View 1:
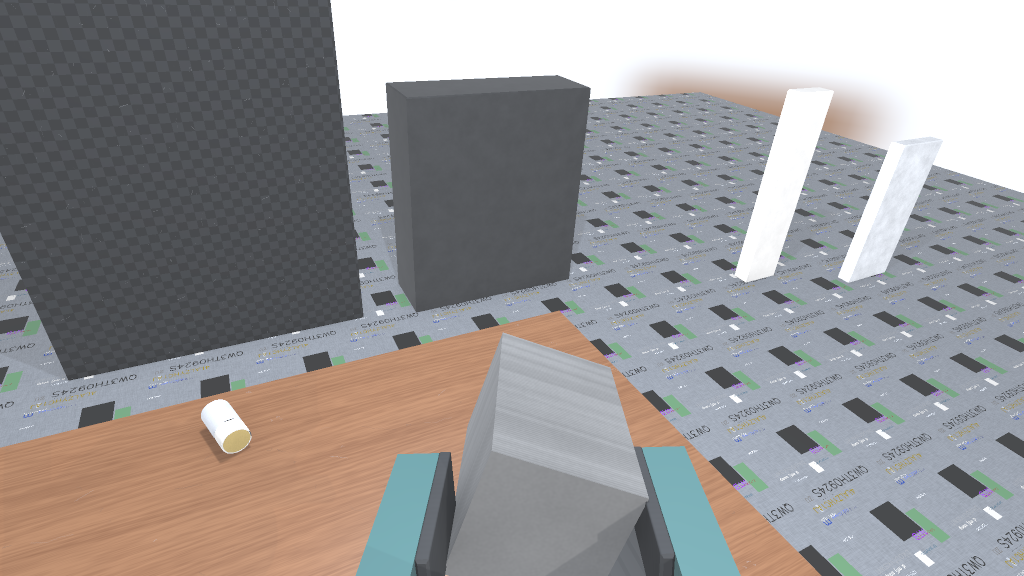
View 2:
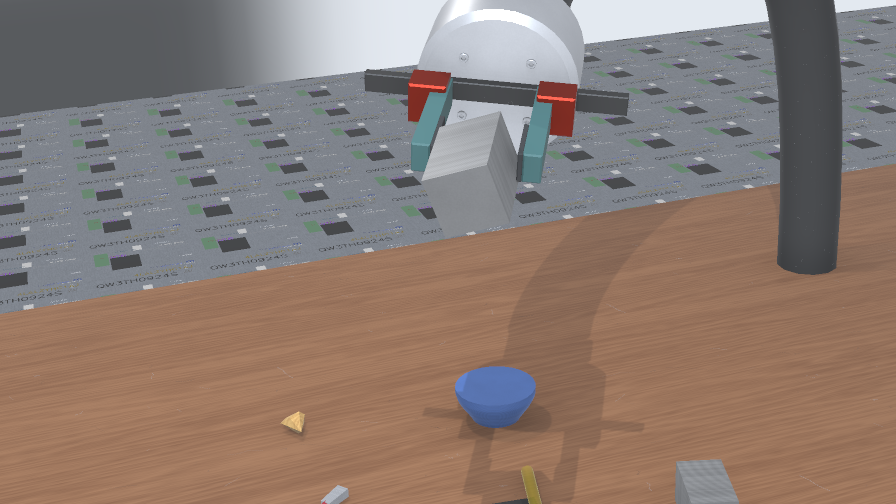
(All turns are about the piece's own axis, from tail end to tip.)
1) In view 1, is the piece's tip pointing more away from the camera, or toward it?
Away

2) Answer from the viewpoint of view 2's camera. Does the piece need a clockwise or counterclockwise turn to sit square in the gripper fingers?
Clockwise
